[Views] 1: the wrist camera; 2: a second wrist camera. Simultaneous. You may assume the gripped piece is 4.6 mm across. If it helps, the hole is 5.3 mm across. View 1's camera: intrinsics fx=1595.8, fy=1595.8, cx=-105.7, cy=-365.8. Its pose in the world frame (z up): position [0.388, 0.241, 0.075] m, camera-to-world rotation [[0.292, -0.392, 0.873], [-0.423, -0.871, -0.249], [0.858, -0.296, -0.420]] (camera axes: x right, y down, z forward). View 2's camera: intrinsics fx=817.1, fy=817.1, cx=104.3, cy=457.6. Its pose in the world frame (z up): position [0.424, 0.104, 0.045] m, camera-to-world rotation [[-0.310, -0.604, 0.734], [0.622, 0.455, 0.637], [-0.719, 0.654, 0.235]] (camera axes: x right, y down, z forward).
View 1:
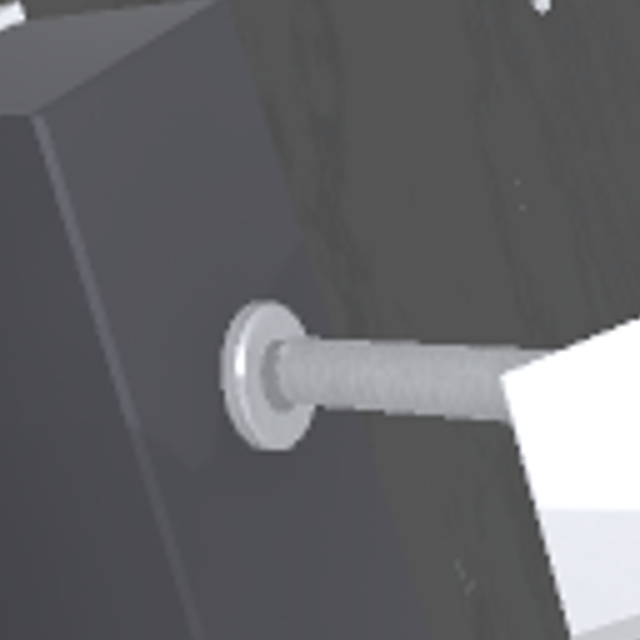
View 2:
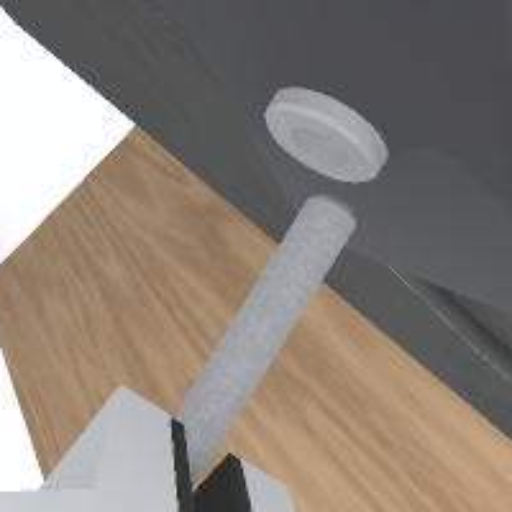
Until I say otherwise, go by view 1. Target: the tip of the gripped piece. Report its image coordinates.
(286, 369)

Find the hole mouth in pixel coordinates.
(281, 376)

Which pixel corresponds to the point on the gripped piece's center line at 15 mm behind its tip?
(468, 382)

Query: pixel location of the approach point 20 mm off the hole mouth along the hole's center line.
(522, 393)

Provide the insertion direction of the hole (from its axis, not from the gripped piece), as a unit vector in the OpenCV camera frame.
[-0.68, 0.26, 0.69]

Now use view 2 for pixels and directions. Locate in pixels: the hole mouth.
(318, 147)

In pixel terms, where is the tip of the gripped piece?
(336, 205)

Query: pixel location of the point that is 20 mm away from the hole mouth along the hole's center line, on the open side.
(190, 355)

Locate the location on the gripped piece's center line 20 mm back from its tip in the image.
(209, 410)

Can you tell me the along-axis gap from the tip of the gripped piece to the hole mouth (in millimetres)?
3 mm

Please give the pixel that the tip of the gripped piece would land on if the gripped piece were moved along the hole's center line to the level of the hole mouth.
(356, 172)

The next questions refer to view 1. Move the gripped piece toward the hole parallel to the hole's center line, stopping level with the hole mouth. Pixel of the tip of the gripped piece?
(252, 367)

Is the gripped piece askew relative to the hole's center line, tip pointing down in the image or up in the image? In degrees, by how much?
0.0 deg

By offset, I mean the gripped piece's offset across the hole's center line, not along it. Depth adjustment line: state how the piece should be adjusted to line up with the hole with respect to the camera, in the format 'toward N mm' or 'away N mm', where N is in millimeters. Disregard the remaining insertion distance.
away 4 mm

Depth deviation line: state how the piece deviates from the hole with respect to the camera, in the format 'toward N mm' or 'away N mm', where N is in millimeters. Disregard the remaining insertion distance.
toward 4 mm

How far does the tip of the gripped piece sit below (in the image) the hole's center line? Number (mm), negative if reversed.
0

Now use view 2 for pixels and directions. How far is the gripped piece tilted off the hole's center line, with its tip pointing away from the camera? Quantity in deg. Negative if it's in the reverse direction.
0.0
